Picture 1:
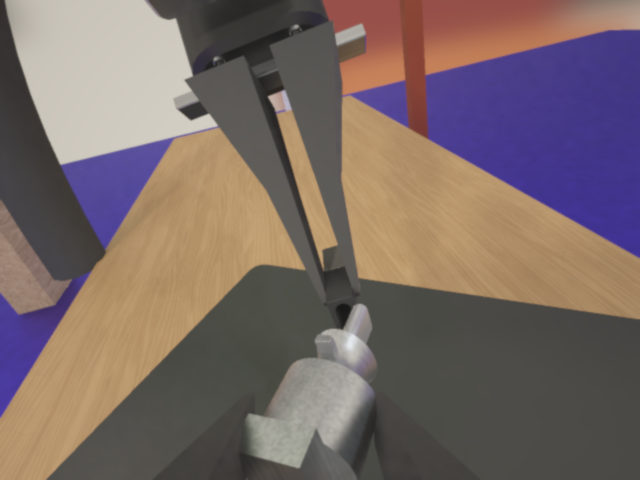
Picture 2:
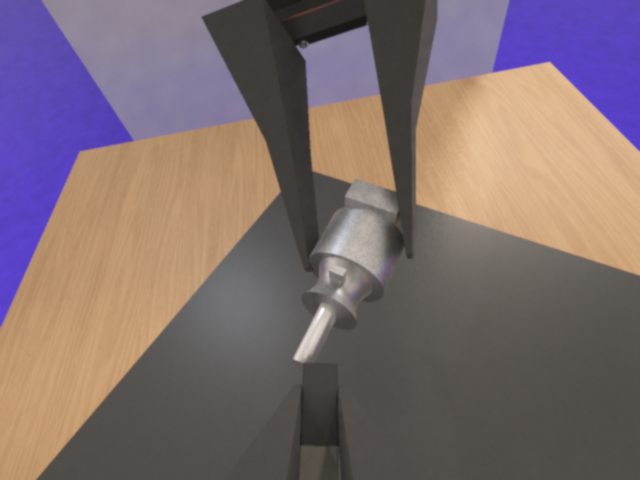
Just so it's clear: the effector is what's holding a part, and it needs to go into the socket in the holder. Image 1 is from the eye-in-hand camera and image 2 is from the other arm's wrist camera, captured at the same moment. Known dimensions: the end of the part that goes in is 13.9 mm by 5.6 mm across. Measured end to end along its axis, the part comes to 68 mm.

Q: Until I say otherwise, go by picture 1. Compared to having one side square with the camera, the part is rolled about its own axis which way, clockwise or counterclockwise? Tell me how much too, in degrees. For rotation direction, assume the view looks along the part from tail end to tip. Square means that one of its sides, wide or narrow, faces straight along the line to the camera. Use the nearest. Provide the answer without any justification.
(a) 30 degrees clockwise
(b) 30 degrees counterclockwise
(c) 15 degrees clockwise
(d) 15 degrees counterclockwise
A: b

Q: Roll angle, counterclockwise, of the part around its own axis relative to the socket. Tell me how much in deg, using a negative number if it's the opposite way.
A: -1

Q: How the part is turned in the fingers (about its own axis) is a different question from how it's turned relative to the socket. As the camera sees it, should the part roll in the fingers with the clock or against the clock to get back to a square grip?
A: with the clock

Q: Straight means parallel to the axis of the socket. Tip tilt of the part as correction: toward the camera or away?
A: As correction, the tip should be tilted 2° away from the camera.

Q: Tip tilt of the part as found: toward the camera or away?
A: As found, the tip is tilted 2° toward the camera.

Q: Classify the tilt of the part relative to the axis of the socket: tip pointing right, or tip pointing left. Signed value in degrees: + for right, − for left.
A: 25

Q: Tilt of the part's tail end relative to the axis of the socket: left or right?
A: Left
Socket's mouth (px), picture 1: (346, 317)
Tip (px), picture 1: (363, 316)
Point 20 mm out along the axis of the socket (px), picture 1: (351, 354)
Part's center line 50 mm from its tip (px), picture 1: (315, 433)
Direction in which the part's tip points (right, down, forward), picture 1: [0.37, -0.52, 0.77]
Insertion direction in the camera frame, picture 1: [-0.04, -0.46, 0.88]
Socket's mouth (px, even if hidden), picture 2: (321, 370)
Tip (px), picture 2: (301, 366)
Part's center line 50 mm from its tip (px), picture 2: (359, 249)
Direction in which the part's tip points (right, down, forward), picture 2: [-0.44, 0.77, -0.47]
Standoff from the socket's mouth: 0.0013 m
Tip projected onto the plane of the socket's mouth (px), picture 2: (300, 370)
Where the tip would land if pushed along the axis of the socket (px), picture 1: (362, 314)

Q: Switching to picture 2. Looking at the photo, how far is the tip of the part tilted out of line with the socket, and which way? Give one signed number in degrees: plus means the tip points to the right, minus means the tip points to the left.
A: -25°
